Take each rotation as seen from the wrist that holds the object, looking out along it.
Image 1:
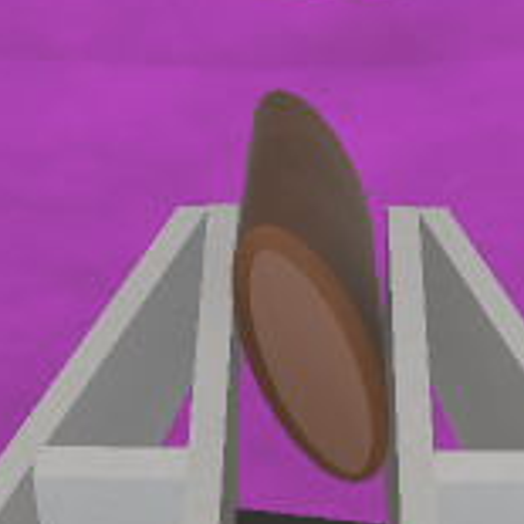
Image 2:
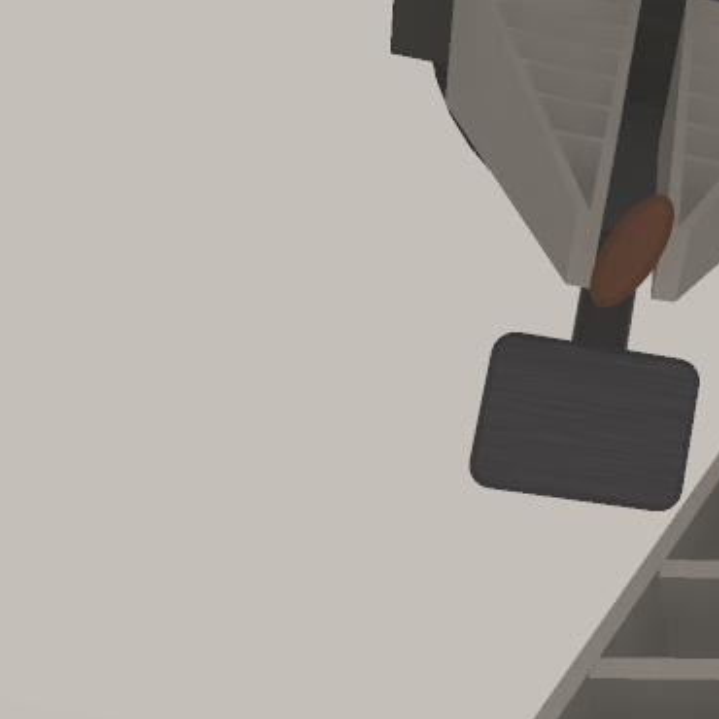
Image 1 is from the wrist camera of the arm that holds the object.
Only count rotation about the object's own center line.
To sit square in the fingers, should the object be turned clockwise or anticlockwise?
clockwise

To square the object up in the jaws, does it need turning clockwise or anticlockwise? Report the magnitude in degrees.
22.8° clockwise
